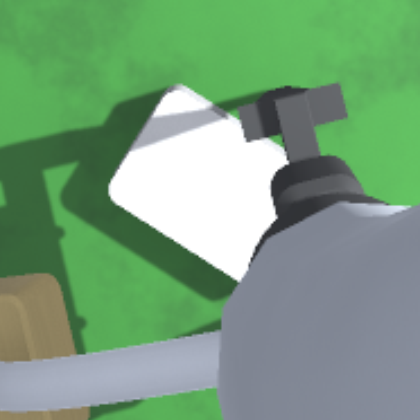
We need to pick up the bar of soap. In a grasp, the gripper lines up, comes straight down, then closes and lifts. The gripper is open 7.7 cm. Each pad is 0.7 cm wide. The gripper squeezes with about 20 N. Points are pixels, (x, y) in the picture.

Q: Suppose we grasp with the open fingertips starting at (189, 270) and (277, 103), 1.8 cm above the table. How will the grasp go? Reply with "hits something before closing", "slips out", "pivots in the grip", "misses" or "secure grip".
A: secure grip
